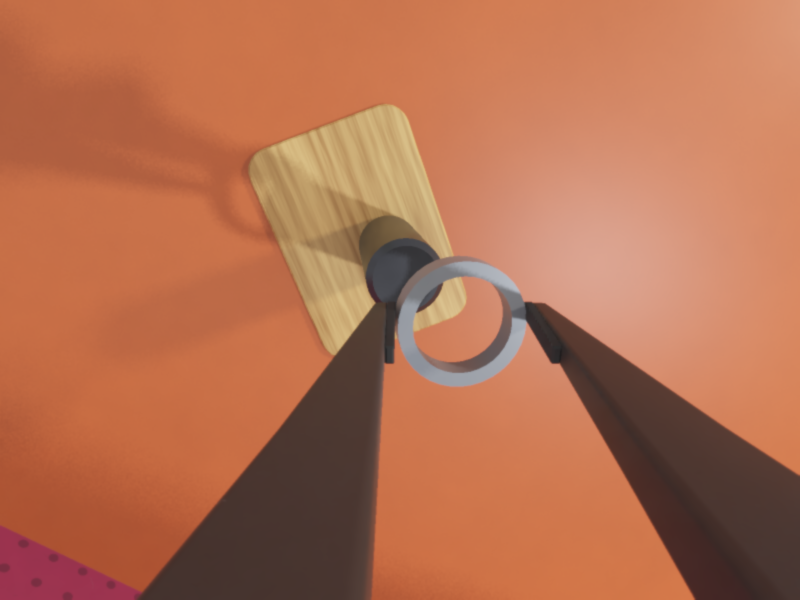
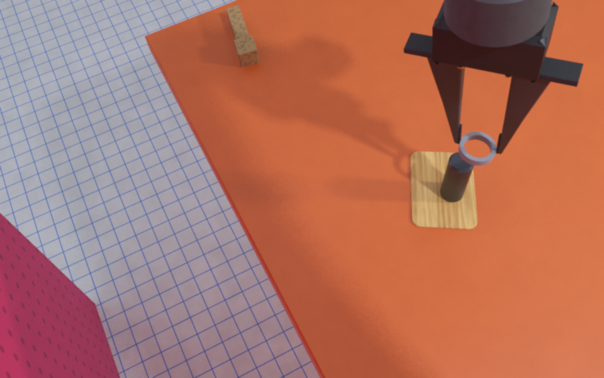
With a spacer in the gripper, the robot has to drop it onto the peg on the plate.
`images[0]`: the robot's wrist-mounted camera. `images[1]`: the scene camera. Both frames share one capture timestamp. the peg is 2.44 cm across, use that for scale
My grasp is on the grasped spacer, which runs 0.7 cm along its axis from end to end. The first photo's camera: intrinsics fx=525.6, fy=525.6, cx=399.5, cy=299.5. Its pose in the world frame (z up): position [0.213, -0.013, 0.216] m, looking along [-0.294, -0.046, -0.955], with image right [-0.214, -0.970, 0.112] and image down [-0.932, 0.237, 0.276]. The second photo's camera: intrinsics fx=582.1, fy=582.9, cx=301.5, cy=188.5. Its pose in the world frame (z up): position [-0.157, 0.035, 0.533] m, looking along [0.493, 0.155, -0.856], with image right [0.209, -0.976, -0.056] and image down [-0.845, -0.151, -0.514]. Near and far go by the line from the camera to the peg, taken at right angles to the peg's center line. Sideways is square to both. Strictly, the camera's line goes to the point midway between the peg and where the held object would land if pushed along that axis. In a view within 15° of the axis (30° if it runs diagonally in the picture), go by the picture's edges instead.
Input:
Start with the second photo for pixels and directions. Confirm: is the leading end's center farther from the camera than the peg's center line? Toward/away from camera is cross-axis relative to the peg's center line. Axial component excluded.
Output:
no

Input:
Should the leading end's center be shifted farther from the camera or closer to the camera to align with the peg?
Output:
farther
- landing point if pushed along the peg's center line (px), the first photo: (436, 289)
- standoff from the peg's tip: 27.4 mm
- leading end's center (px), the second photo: (476, 150)
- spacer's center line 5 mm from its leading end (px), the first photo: (460, 323)
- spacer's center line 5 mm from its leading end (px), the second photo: (477, 147)
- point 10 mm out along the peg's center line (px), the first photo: (410, 287)

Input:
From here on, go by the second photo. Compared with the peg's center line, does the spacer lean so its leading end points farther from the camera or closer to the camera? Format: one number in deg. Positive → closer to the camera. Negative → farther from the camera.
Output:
0
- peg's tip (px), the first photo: (406, 278)
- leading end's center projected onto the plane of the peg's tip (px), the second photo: (470, 167)
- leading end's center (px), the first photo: (456, 317)
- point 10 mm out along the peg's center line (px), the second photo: (463, 155)
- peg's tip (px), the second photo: (461, 161)

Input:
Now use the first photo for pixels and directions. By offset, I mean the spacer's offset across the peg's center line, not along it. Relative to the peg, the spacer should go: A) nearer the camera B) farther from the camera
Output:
A

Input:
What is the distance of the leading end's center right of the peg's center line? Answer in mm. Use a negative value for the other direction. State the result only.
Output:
6.3

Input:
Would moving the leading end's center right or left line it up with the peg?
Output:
left
